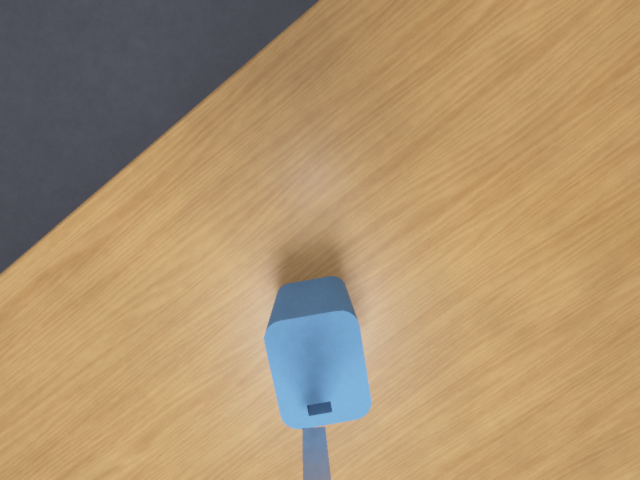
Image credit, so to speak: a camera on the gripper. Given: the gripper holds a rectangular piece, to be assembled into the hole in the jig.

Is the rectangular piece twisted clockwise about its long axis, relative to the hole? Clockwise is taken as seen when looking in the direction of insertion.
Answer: yes
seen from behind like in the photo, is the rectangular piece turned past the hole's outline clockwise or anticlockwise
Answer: clockwise
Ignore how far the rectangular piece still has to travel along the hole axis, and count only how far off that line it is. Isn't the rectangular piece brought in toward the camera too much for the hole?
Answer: No
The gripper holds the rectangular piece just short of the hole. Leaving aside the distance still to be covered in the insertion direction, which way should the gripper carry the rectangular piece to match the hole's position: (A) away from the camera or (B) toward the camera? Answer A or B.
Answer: B
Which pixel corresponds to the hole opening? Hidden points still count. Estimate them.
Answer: (319, 408)
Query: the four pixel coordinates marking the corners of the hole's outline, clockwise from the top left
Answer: (306, 405), (330, 401), (332, 412), (308, 416)
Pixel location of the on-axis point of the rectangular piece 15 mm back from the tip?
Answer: (315, 456)
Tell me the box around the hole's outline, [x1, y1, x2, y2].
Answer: [306, 401, 332, 416]
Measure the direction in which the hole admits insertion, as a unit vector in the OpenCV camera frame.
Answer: [-0.03, -0.18, 0.98]
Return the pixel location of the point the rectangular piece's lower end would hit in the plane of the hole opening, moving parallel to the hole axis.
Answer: (313, 413)
